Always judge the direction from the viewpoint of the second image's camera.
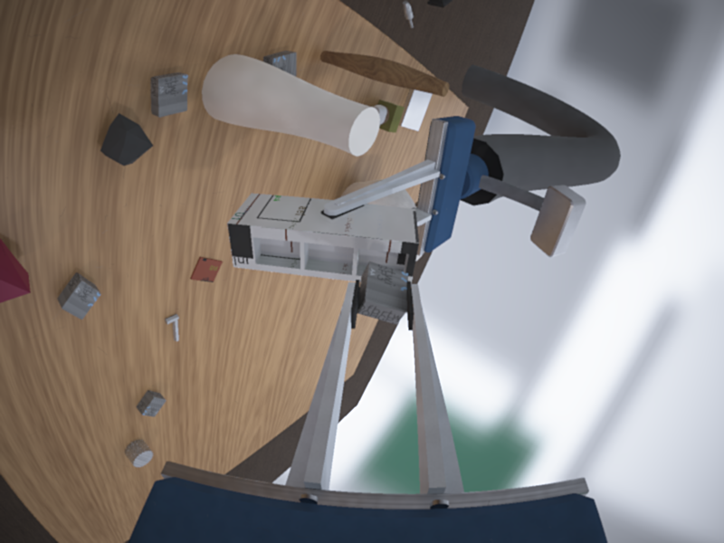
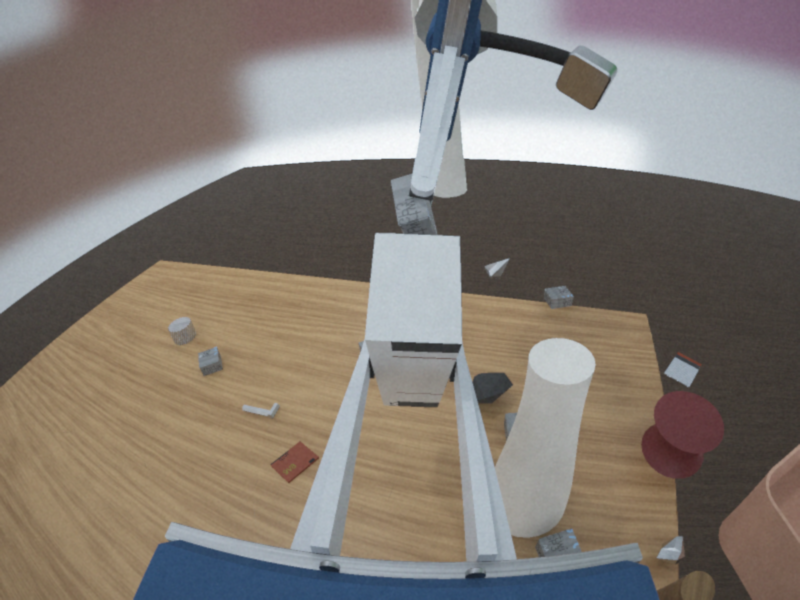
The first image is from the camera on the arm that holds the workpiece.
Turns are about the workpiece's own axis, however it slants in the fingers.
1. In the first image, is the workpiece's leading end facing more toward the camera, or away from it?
away
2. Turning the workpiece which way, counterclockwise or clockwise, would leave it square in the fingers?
clockwise
